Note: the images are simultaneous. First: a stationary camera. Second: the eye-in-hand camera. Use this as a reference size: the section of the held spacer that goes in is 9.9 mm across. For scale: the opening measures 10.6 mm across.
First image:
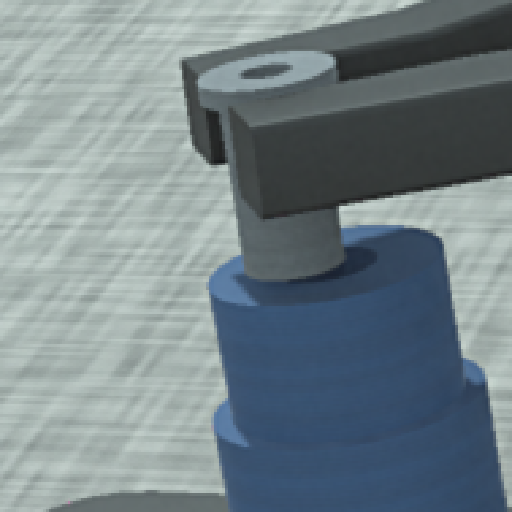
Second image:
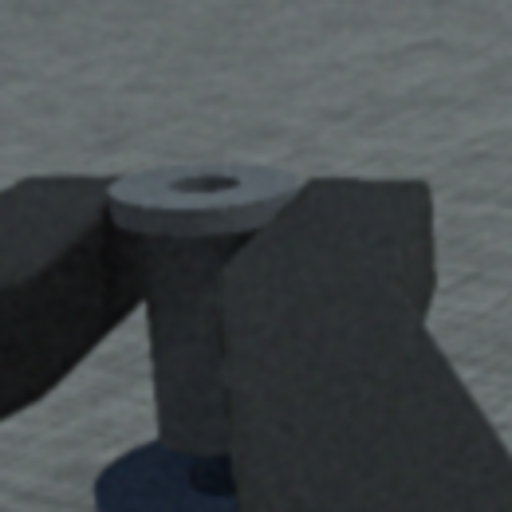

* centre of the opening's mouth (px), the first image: (324, 264)
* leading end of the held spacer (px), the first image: (294, 264)
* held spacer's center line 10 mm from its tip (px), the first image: (280, 166)
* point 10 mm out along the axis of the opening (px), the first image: (308, 168)
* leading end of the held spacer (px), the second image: (225, 430)
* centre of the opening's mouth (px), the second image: (258, 470)
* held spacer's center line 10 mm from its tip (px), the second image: (215, 307)
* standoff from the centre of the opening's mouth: 2 mm
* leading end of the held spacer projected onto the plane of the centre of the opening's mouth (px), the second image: (227, 453)
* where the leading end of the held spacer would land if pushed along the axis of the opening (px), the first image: (297, 282)
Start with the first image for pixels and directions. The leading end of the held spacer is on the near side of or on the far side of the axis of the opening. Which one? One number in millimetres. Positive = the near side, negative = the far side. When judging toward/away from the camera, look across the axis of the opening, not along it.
4
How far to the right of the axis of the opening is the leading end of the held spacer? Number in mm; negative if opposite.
-3
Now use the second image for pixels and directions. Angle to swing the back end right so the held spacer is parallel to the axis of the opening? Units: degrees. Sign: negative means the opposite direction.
0
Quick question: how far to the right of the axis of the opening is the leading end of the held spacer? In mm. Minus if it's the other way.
-2
